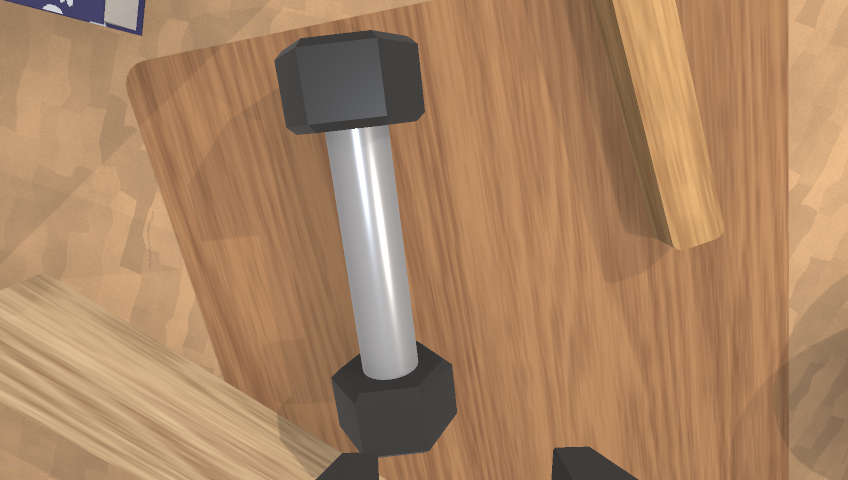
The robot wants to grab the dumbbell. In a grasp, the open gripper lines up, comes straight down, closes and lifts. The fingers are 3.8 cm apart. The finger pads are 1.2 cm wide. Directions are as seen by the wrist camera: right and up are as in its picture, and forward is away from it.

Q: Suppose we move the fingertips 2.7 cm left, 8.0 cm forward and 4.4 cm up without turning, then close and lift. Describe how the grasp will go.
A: It slips out of the fingers as they lift.
